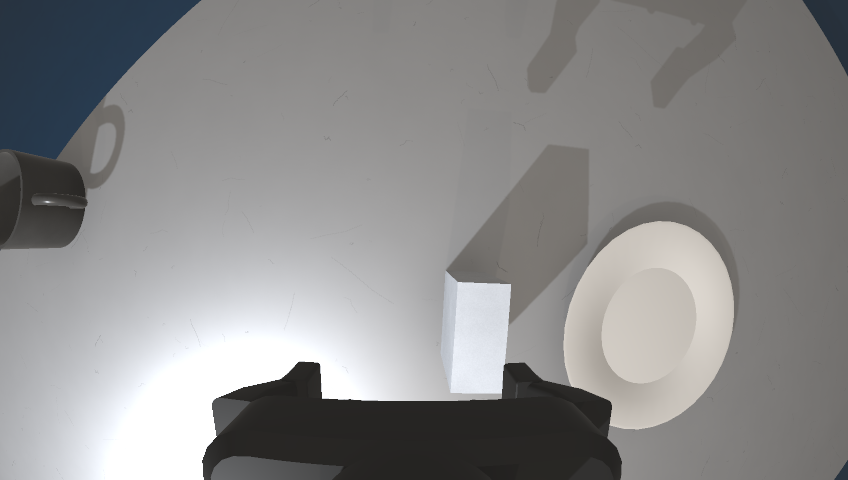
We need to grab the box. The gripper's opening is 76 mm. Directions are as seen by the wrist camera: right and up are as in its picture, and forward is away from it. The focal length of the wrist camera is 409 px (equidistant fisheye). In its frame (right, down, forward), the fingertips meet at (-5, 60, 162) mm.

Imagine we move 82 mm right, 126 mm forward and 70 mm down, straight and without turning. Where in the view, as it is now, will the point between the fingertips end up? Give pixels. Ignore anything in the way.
(524, 410)

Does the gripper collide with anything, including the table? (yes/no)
no

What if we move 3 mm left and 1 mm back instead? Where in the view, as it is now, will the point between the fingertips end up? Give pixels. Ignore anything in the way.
(405, 386)

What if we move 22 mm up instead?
(411, 335)

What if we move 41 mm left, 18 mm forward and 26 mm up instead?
(323, 316)

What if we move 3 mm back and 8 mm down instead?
(411, 406)
